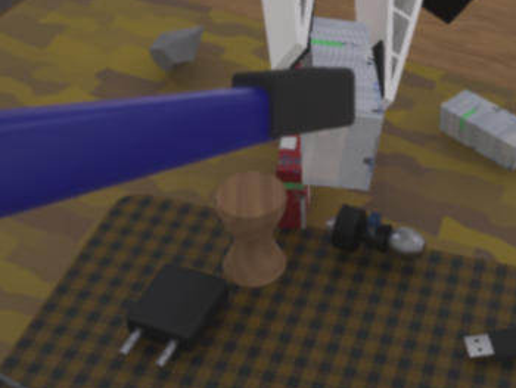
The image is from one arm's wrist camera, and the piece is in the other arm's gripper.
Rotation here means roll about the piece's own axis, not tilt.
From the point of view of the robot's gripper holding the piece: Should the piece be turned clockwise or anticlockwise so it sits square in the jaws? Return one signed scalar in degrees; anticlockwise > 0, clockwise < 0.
+27
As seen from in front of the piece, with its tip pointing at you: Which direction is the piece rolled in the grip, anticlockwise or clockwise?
Anticlockwise
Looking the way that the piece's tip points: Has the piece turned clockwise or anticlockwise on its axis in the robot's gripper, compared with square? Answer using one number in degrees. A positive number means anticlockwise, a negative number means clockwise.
-27
